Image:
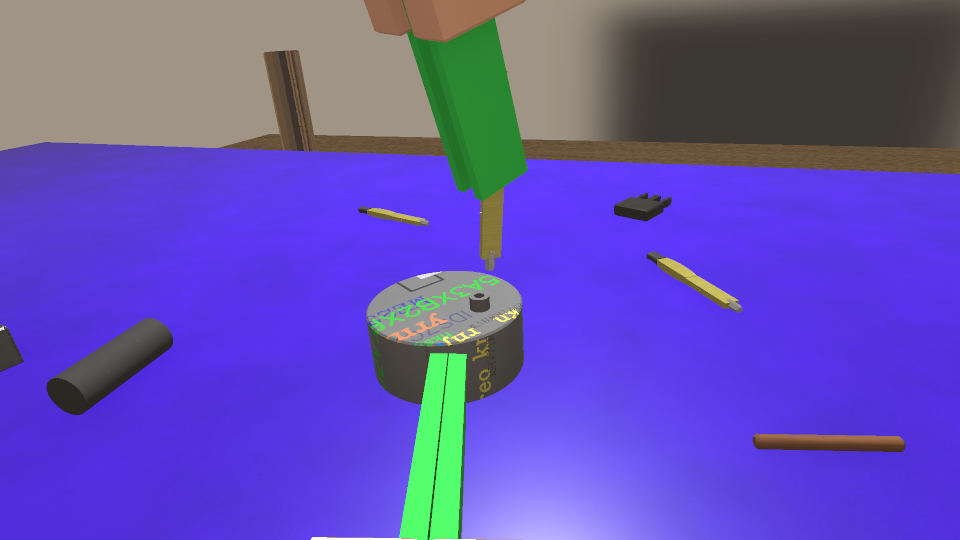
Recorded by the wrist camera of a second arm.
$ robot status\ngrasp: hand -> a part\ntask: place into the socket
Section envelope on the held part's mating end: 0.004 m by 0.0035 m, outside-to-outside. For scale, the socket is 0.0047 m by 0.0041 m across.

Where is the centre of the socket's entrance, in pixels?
[479, 295]

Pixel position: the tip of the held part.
[489, 269]

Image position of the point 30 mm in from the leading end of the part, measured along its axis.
[492, 197]

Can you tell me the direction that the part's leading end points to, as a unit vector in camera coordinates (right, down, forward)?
[-0.02, 0.86, 0.50]

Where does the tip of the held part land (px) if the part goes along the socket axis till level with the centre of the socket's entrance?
[491, 301]

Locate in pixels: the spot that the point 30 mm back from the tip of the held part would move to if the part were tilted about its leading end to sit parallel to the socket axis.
[485, 194]

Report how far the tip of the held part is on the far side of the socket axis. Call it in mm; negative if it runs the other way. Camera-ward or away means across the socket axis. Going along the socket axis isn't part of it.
-6

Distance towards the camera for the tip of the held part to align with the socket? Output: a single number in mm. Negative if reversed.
-6

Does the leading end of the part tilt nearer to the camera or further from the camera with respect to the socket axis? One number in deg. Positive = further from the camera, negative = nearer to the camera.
+6

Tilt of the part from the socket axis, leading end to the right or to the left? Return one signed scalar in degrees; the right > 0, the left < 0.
-4

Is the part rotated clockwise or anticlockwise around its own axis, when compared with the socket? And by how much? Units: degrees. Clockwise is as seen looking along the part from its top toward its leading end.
Can't tell exactly from this view: somewhere between 27° clockwise and 19° anticlockwise. I'd look again from closer, or from another side.
